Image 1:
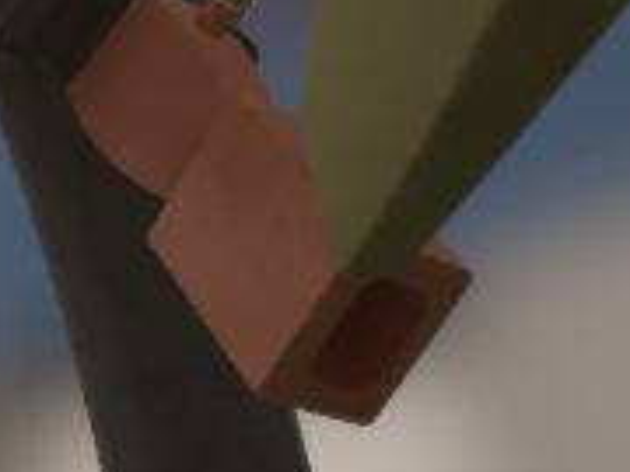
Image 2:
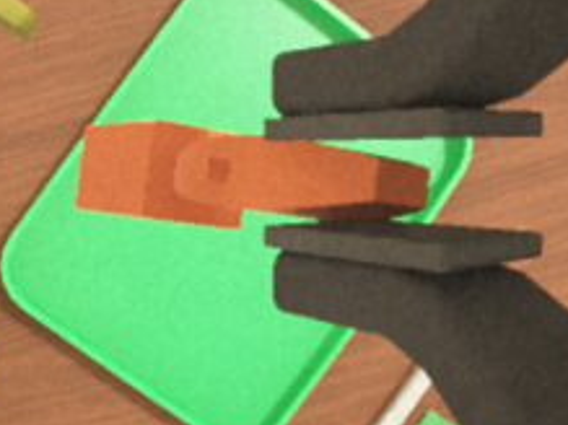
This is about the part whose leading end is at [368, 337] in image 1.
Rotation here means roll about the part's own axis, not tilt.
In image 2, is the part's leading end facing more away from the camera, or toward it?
Away
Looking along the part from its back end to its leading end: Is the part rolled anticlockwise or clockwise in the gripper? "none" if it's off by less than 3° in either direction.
Clockwise
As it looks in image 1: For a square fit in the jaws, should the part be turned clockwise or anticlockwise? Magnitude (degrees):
9° clockwise
